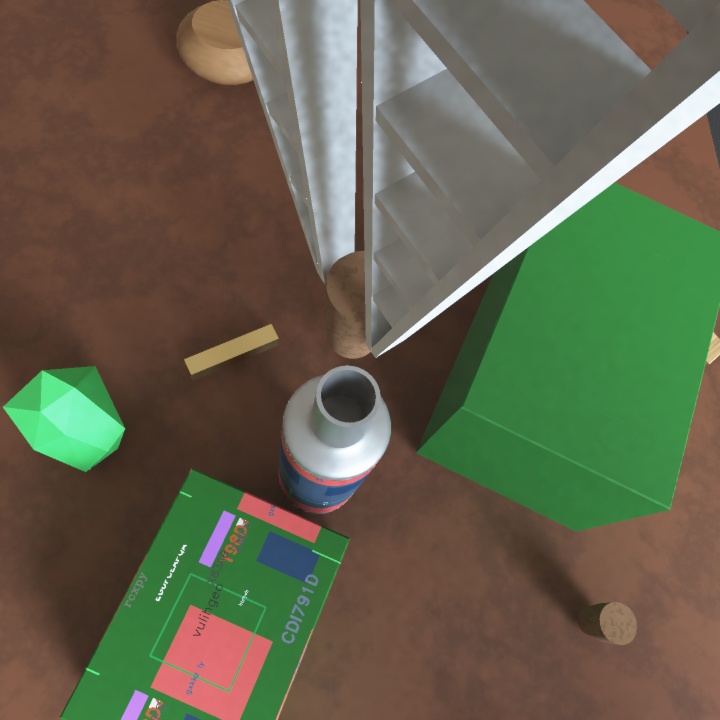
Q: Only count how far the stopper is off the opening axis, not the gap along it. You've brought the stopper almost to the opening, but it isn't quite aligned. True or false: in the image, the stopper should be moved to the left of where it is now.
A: False
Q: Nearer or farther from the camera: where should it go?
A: nearer
